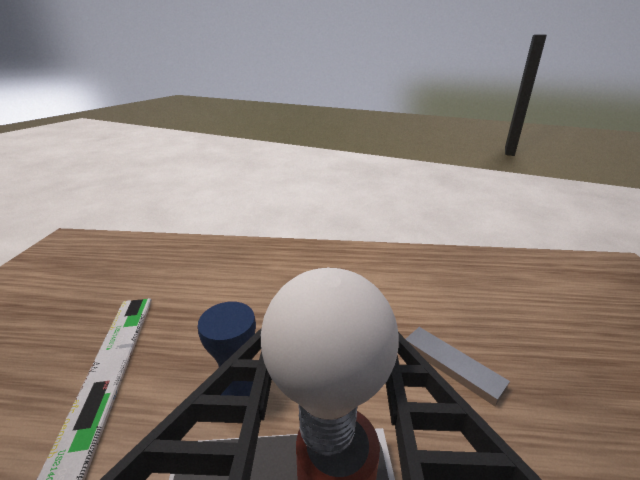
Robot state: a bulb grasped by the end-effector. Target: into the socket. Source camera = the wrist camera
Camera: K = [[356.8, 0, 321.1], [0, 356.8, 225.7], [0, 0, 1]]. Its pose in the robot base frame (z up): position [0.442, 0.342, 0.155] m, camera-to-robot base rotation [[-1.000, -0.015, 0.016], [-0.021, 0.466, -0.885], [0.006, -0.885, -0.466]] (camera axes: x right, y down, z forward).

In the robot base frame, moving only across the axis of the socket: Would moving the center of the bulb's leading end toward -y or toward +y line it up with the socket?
+y
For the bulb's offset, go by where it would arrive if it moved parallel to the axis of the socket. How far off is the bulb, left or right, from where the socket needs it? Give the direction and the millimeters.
3.2 mm left
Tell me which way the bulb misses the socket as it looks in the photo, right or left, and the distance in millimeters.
Left, 3.2 millimeters
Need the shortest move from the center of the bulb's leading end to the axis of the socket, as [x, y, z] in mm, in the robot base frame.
[-3.0, 4.3, 0.0]
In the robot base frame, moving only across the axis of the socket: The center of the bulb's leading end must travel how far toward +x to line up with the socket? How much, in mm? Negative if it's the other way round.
-3.0
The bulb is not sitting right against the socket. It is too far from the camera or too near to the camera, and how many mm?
Too far from the camera, by 4.2 mm.
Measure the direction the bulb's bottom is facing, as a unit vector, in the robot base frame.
[0.00, 0.00, -1.00]
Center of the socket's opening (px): (337, 443)
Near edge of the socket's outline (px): (337, 477)
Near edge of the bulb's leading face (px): (326, 454)
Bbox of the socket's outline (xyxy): [306, 414, 369, 477]
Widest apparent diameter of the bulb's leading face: 51 px
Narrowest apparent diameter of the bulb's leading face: 49 px
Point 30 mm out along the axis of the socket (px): (340, 371)
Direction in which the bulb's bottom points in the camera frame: [-0.01, 0.88, 0.47]
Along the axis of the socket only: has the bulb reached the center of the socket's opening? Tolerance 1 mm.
Yes
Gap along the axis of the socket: 0.1 mm
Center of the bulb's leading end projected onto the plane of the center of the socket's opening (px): (327, 428)
